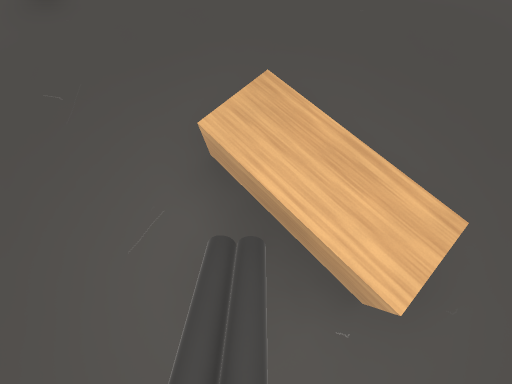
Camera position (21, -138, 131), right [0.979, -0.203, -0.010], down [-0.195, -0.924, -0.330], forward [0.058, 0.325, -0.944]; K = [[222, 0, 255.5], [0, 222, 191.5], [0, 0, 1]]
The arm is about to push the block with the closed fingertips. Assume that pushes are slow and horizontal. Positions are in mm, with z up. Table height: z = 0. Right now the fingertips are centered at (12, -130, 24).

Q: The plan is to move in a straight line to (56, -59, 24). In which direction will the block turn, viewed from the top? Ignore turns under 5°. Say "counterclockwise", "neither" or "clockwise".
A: clockwise

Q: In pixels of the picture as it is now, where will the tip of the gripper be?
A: (290, 114)

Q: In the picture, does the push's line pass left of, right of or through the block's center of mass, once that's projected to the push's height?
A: Left of it
